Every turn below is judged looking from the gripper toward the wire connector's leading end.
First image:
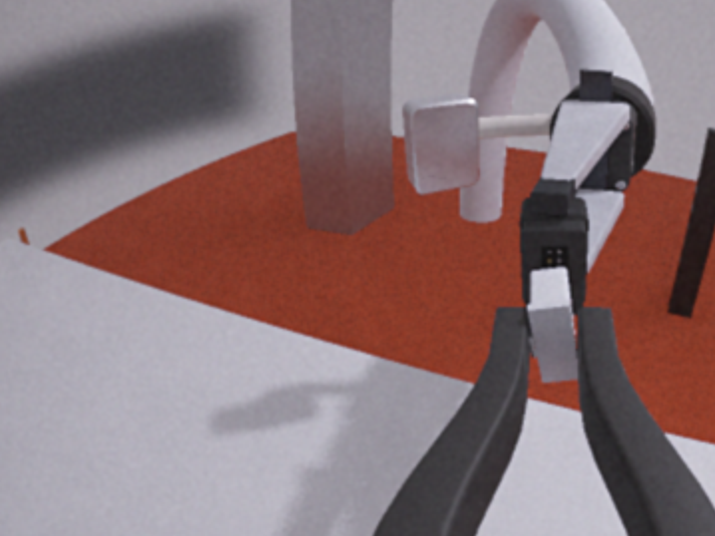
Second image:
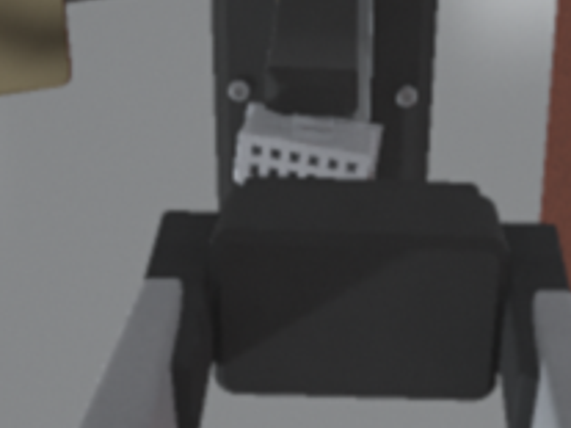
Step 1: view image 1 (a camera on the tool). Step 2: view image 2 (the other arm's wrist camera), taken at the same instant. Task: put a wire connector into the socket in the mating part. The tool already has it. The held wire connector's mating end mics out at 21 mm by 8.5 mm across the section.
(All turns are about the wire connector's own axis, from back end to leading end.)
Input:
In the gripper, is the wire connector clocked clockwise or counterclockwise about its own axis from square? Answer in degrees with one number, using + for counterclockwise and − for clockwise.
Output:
7.4
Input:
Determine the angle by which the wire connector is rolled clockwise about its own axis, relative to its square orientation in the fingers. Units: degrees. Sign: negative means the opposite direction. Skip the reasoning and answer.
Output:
-7.4
